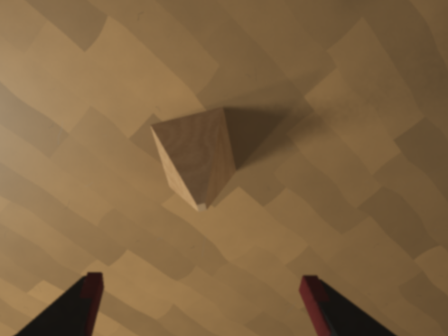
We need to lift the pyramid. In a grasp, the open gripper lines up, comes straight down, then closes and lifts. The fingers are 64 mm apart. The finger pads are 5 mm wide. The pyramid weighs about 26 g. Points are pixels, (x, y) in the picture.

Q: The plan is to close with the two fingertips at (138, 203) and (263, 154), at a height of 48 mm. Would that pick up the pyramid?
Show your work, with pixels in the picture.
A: Way in: clear.
The fingers overlap it by 13 mm from their tips.
Width at the pads: 13 mm
Once gripped, the pads press on it about 20° from head-on.
Weight: about 26 g
Center of mass: (196, 161), 5 mm horizontally from the middle of where it's gripped
The pads can hold that.
Answer: Yes.
